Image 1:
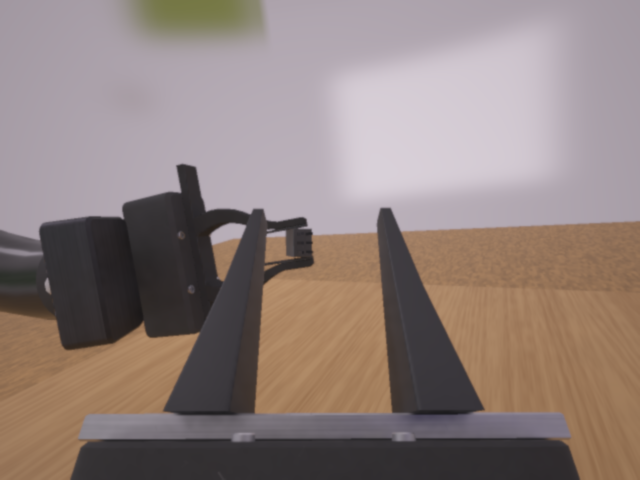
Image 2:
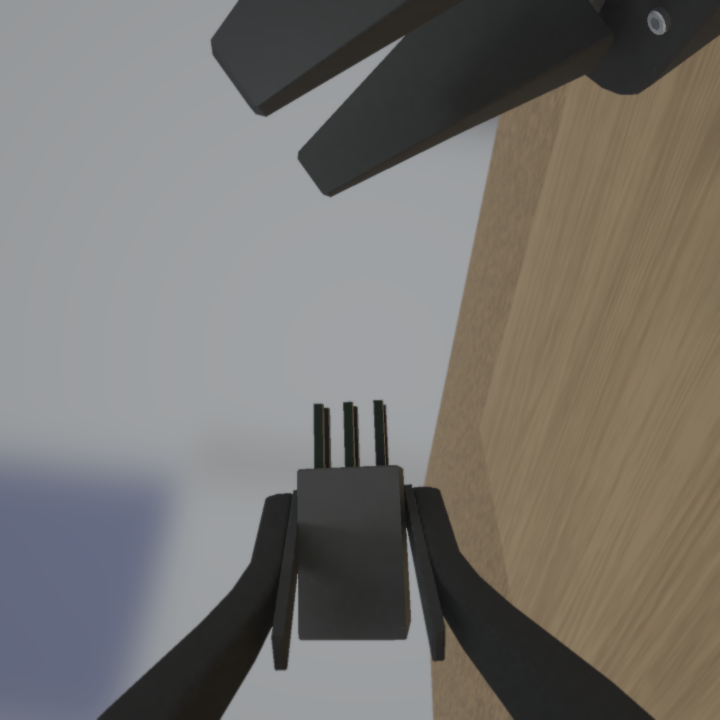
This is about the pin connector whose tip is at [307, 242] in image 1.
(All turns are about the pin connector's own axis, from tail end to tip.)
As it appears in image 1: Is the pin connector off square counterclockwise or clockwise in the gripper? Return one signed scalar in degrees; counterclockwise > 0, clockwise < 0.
-9.3
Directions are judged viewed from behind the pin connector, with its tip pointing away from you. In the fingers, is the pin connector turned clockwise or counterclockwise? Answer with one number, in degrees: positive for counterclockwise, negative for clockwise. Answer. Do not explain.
9.3
